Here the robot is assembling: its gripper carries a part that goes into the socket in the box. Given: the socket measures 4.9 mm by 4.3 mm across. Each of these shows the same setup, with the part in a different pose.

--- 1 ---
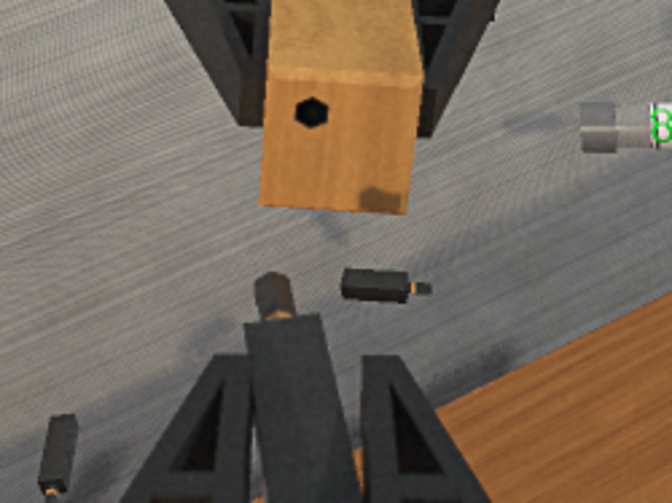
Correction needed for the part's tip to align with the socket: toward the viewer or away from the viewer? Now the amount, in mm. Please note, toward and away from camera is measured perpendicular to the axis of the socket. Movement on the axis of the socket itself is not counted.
5 mm toward
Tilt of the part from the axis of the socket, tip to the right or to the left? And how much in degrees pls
9.3 degrees left
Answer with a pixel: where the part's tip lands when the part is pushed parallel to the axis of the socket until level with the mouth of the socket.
(277, 141)
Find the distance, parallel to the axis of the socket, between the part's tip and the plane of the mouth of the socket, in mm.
28 mm

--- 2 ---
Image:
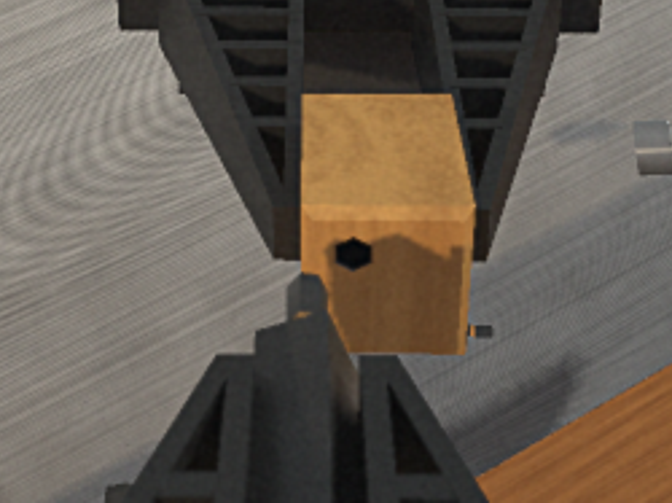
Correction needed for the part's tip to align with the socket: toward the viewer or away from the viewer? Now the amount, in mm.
3 mm away
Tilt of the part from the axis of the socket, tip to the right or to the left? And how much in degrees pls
0.0 degrees
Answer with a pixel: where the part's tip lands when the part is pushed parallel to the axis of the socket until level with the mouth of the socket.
(307, 235)
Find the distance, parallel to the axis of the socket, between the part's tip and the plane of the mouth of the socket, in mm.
9 mm

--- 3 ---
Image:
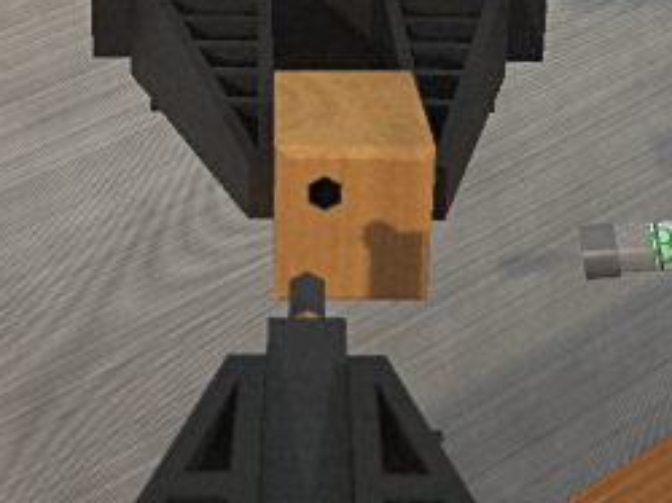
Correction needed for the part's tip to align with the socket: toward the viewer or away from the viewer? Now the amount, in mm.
1 mm away
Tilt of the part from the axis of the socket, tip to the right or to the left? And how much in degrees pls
3.2 degrees right
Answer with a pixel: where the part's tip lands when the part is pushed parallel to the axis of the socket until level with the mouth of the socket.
(299, 189)
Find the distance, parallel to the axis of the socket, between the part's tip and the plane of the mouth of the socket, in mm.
22 mm

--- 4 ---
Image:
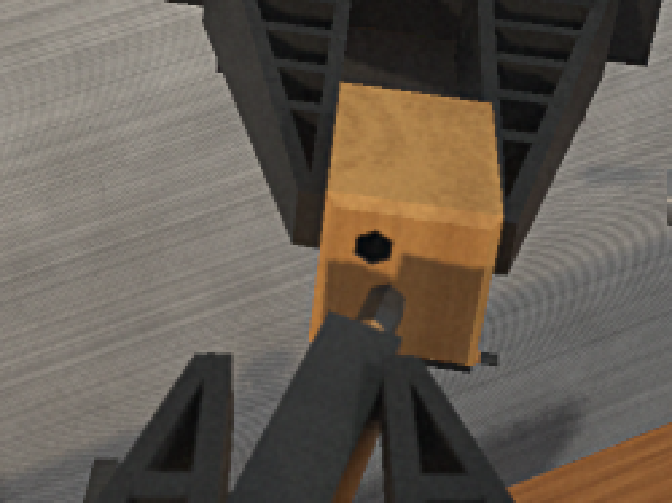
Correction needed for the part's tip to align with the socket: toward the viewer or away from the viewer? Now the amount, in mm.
0 mm
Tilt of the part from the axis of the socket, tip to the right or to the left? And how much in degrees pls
15.7 degrees right
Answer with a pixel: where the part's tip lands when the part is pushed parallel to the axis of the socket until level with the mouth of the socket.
(390, 251)
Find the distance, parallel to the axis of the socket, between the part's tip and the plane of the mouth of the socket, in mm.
8 mm

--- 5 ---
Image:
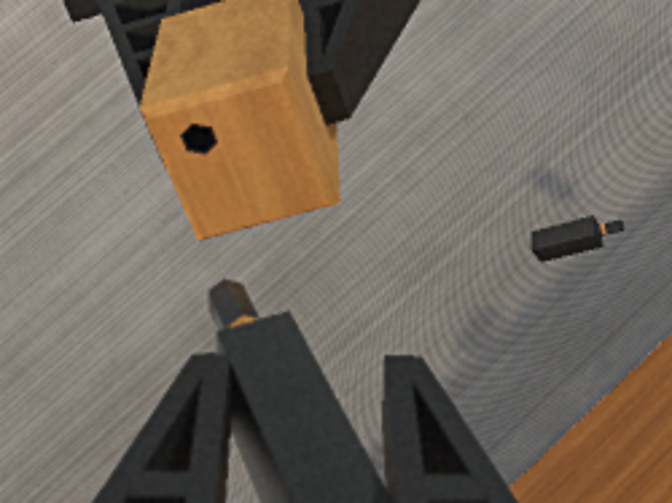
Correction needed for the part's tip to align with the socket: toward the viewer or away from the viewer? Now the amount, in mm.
2 mm toward
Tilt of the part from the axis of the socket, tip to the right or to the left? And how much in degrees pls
21.7 degrees left
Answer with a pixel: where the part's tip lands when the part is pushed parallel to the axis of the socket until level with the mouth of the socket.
(237, 154)
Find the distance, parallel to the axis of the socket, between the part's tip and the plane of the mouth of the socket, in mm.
26 mm

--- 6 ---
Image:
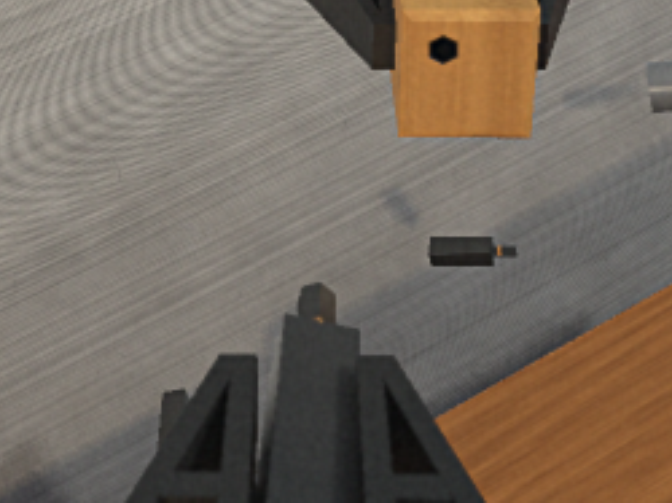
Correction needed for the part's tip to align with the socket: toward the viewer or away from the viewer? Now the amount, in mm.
1 mm toward
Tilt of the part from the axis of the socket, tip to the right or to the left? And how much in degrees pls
1.9 degrees right
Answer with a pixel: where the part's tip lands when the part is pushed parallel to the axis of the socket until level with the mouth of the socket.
(314, 70)
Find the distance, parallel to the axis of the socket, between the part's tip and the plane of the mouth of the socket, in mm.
49 mm
